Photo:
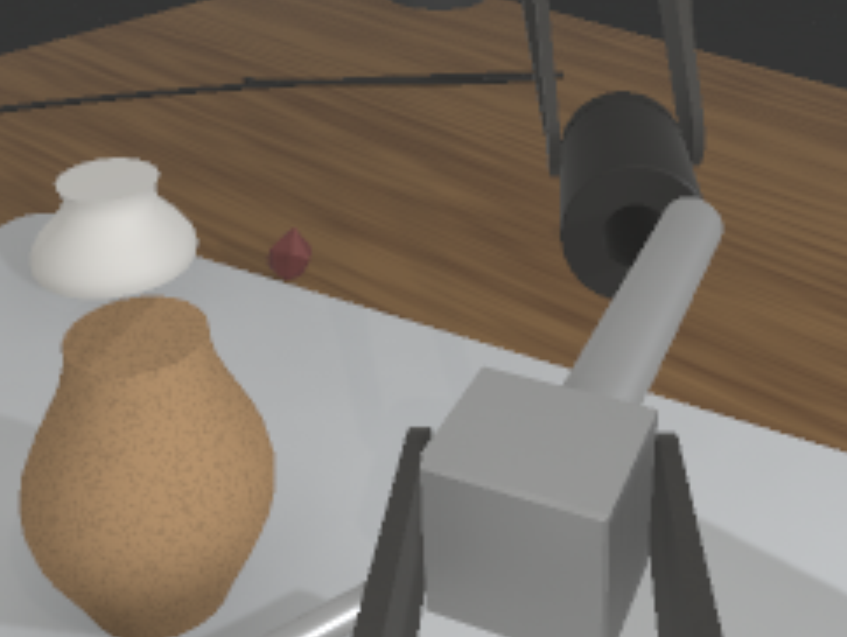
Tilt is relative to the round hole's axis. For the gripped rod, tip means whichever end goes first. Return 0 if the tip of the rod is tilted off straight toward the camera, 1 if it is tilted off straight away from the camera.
0

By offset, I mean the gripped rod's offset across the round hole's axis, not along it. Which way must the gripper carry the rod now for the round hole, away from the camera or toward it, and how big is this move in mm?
Away from the camera, 1.8 mm.

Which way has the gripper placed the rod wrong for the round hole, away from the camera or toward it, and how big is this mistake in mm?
Toward the camera, 1.8 mm.

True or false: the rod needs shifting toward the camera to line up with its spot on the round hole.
False

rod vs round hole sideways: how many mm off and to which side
9.8 mm, right

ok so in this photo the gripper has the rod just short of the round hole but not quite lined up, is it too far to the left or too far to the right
too far to the right

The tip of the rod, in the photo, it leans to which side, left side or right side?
right
